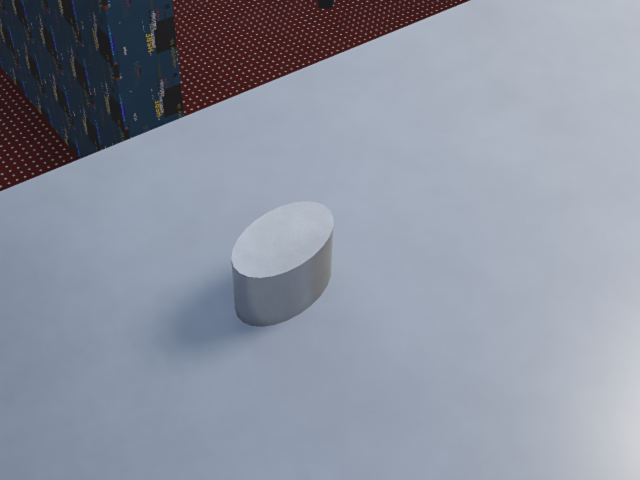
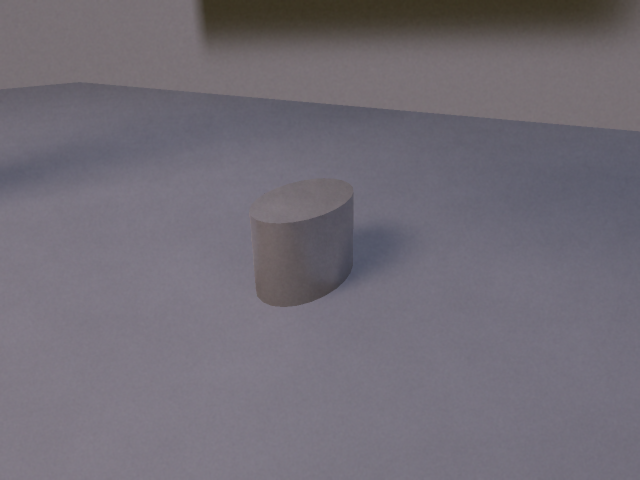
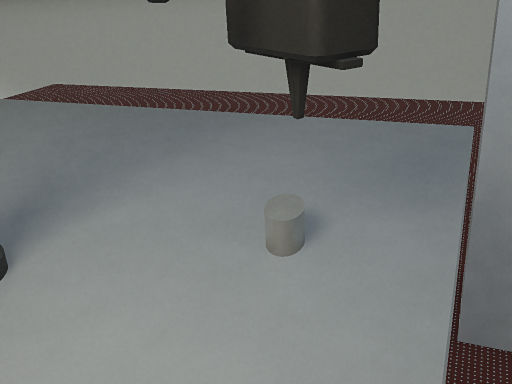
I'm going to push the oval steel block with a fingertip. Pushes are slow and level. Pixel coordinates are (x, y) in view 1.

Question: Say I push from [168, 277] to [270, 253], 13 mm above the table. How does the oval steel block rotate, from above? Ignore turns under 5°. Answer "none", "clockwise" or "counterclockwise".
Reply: clockwise
